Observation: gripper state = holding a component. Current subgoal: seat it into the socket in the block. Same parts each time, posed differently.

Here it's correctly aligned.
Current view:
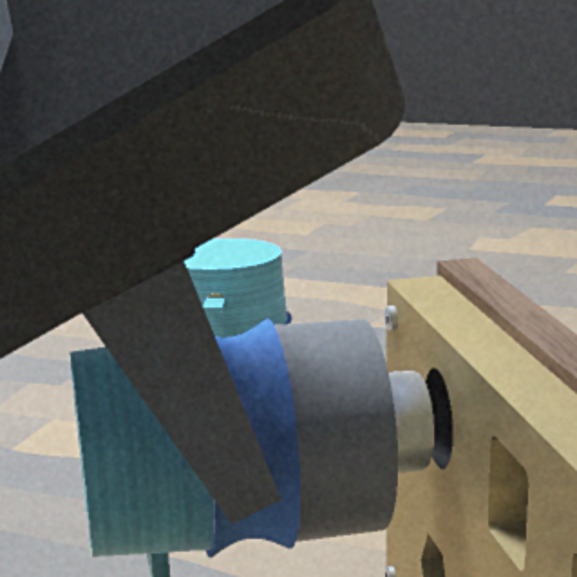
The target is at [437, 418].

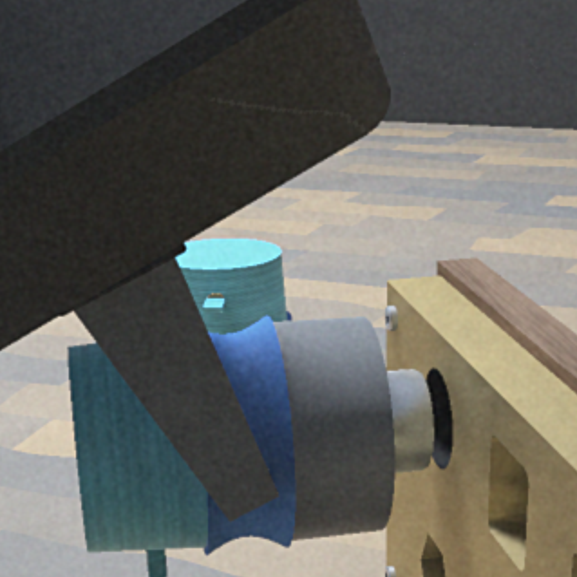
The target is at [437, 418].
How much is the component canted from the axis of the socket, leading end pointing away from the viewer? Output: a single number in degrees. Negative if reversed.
-2
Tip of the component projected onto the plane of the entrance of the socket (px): [441, 417]

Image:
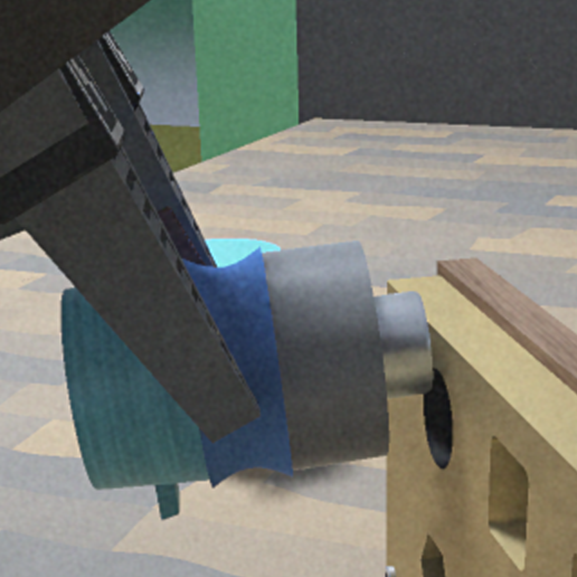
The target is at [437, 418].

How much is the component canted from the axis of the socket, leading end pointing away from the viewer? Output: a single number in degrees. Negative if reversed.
-9
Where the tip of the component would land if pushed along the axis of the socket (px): [437, 340]

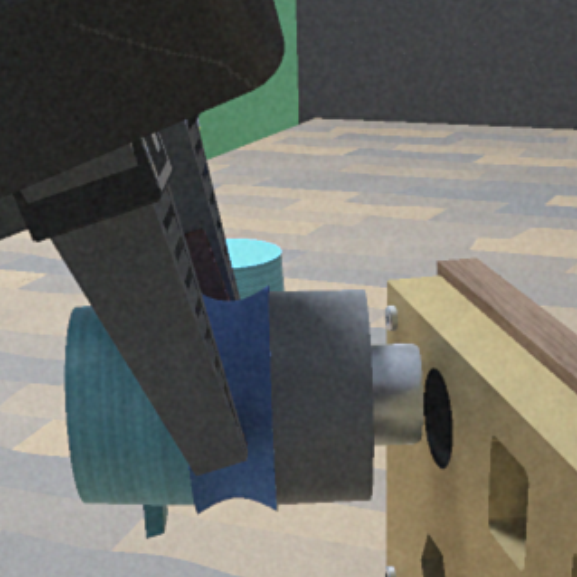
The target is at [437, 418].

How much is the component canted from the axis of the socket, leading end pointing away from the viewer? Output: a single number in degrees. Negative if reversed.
-10
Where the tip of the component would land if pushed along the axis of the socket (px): [434, 392]

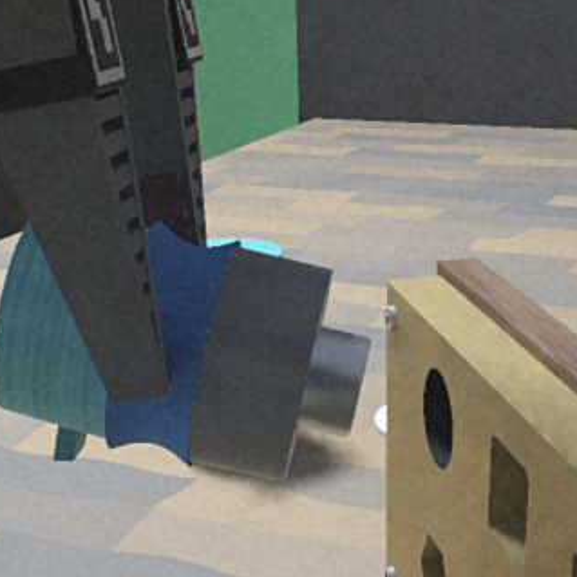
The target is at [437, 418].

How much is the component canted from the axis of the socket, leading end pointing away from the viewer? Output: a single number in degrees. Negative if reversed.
-12
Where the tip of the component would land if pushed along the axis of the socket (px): [439, 380]

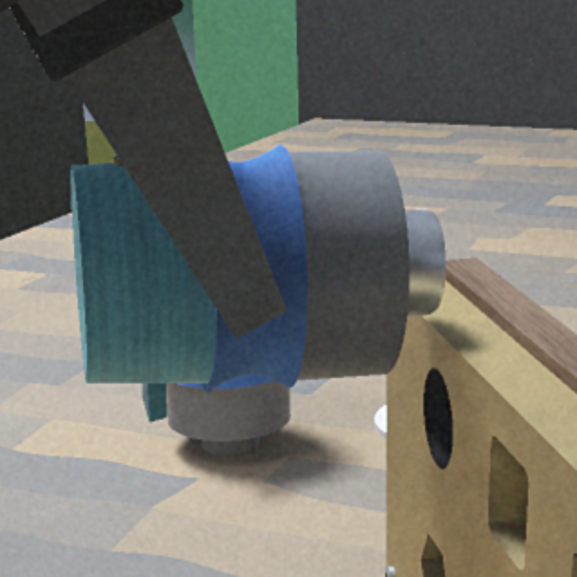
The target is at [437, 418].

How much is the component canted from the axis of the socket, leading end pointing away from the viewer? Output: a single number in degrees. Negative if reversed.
1
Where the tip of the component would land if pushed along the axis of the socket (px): [433, 262]

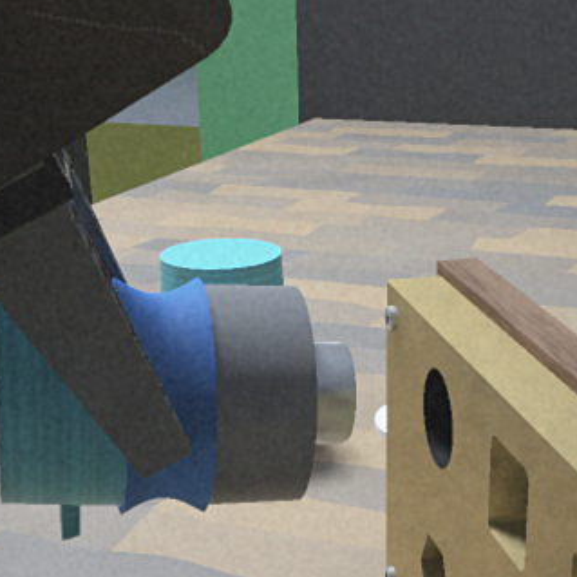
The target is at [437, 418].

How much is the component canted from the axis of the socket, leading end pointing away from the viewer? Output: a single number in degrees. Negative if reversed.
2
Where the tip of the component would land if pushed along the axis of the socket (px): [432, 384]

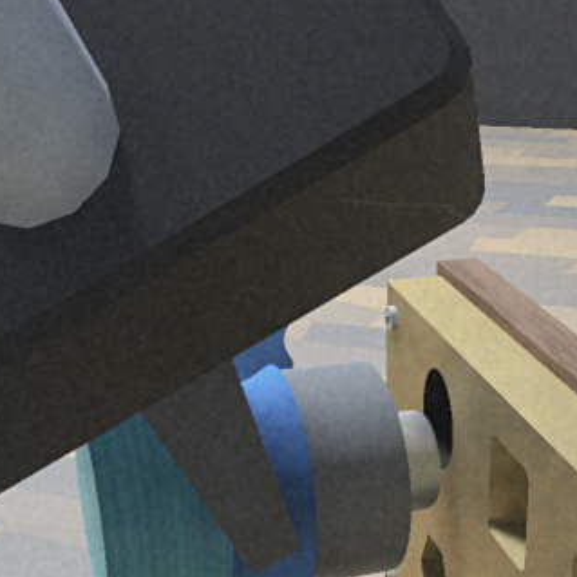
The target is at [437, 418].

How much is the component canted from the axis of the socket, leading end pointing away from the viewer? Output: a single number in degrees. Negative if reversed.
4
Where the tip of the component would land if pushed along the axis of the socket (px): [439, 457]
